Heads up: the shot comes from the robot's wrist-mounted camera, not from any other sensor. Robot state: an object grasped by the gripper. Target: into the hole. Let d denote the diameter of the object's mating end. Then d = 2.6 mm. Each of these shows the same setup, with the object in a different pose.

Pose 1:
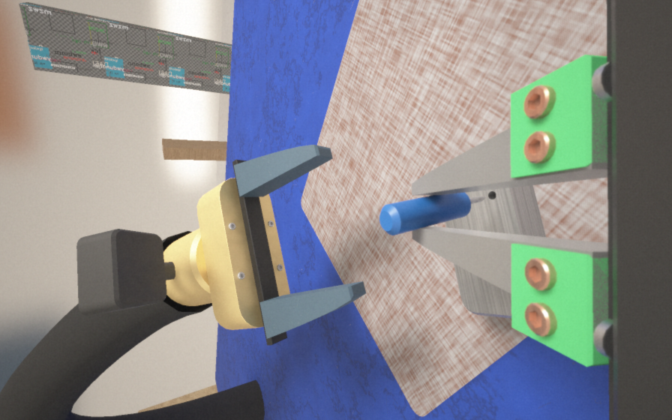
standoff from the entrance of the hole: 9 mm

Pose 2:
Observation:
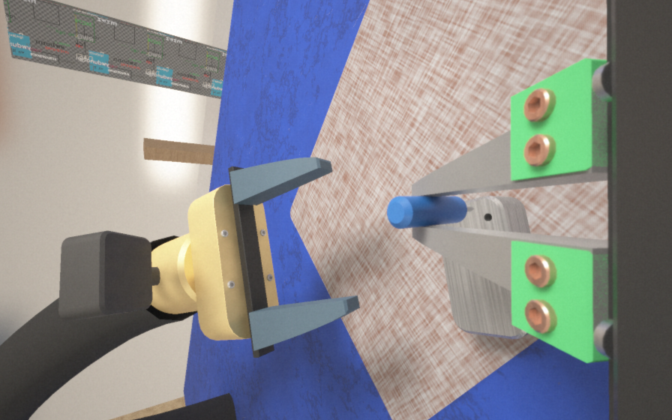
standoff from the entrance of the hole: 12 mm

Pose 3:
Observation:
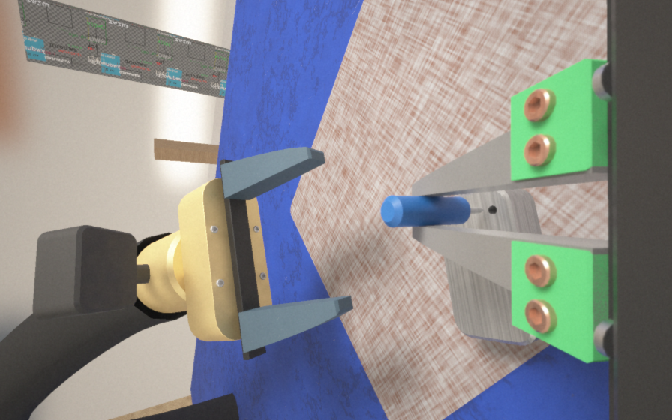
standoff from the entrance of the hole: 1 mm

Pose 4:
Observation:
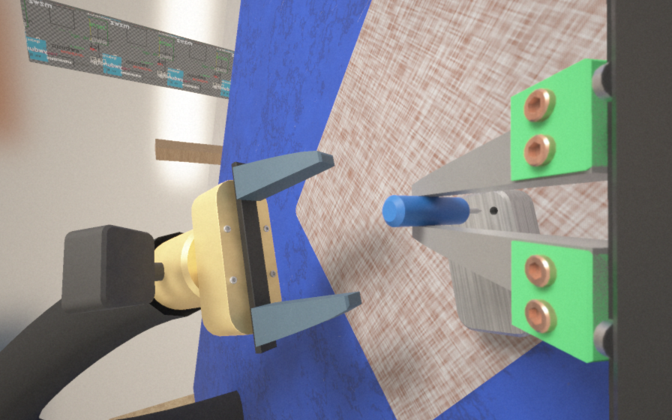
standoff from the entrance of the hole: 10 mm

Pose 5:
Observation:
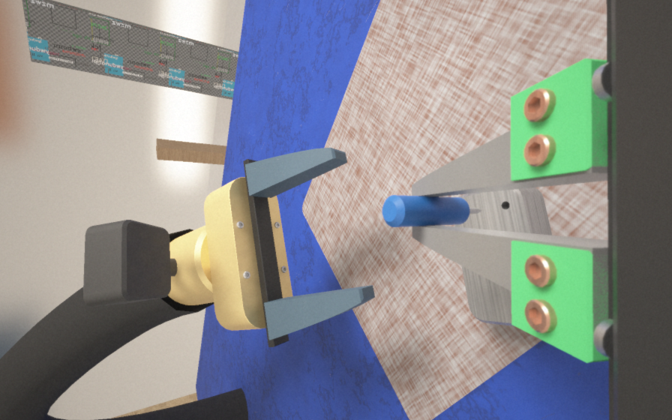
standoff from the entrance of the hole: 18 mm

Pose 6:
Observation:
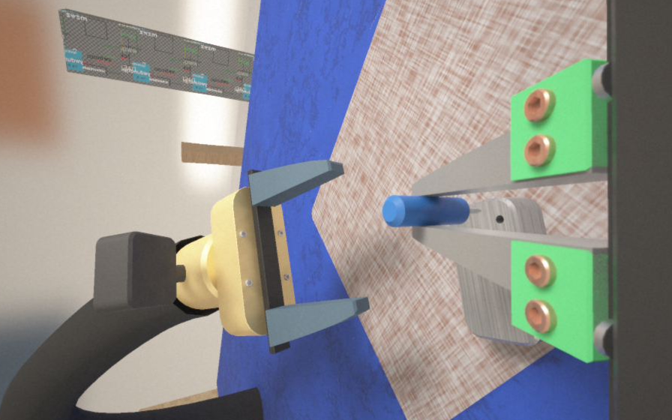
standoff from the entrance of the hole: 13 mm
